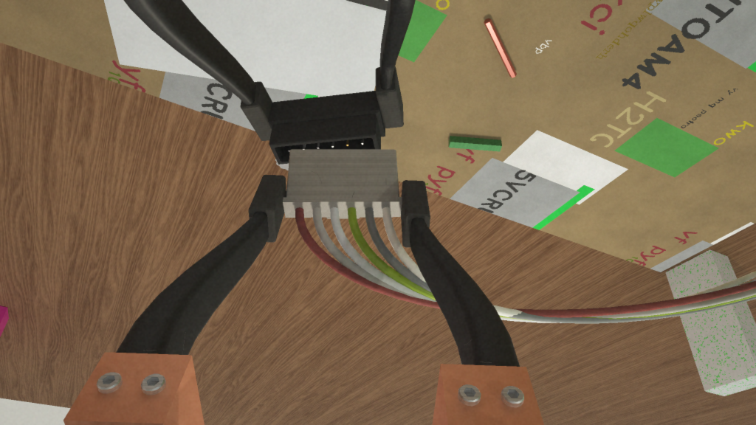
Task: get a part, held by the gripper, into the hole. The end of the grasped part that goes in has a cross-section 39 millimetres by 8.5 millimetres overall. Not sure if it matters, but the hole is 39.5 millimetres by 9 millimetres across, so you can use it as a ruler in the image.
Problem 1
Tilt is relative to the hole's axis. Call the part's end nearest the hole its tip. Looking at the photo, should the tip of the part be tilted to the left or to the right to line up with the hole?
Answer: To the right.
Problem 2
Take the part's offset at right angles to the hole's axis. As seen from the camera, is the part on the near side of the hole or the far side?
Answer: near
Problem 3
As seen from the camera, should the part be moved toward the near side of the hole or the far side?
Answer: far
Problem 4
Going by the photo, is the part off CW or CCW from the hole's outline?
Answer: It's off 11.3° CW.
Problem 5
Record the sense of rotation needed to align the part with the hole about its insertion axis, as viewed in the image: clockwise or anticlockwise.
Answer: anticlockwise
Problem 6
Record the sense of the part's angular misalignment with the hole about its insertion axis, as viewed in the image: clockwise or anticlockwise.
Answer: clockwise
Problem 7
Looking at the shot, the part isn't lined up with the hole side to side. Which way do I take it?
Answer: Left
